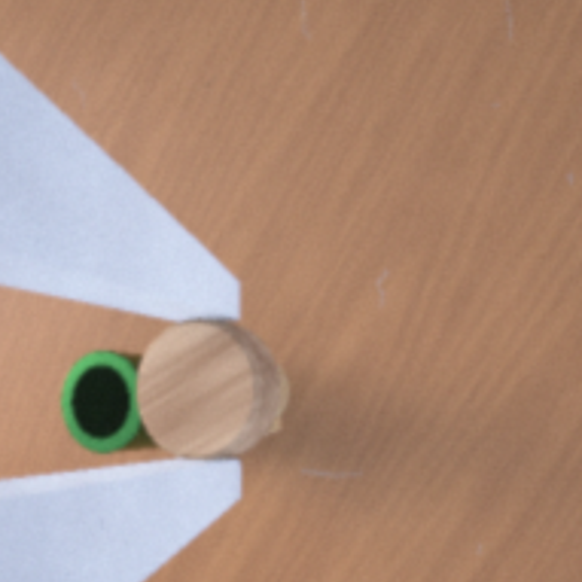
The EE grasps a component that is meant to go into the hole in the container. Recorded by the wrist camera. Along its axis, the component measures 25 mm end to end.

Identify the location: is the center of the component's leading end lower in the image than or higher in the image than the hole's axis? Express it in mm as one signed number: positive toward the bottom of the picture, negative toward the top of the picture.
-3.0
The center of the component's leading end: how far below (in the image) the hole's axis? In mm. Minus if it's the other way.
-3.0
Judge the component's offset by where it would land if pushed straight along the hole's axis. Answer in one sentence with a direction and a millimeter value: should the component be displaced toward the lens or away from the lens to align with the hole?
It should be displaced 39.7 mm away from the lens.
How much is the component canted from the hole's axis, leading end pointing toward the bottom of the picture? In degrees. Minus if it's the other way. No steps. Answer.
-1
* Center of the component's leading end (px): (258, 390)
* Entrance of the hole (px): (99, 401)
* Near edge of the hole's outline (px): (131, 402)
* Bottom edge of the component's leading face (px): (257, 424)
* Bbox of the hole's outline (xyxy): [70, 364, 131, 439]
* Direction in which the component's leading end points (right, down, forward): [0.37, -0.02, 0.93]
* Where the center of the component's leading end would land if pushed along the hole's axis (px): (264, 391)
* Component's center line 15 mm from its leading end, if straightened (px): (224, 389)
